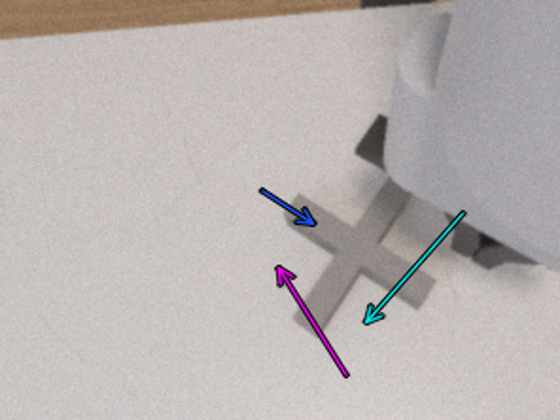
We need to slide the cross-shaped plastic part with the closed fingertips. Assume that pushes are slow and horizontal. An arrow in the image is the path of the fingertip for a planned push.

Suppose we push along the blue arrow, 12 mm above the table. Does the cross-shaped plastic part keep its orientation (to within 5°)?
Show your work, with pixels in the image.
The push goes from (262, 190) to (313, 223).
In the image, it goes mostly right.
The center of mass is at (357, 251).
The push's line passes through the center of mass.
Pushing right, through the center of mass, slides it with almost no turn.
Answer: Yes.
